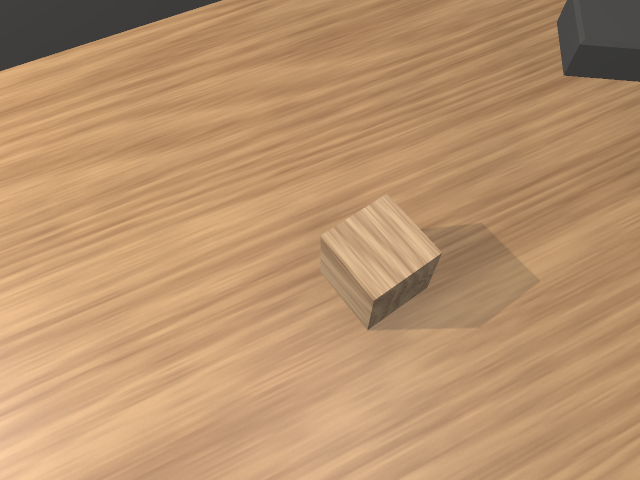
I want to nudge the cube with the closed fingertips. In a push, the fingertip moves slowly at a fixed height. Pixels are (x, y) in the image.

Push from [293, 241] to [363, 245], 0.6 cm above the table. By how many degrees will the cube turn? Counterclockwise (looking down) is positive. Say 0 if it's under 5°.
-11
